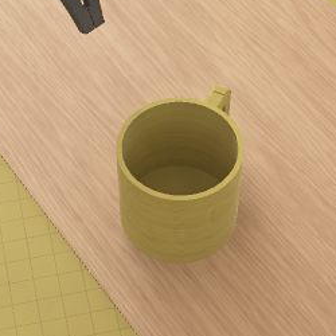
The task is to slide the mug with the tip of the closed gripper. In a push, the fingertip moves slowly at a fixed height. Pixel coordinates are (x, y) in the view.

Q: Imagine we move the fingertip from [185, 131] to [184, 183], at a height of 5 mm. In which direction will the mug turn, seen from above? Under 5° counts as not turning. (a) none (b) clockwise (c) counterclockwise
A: a
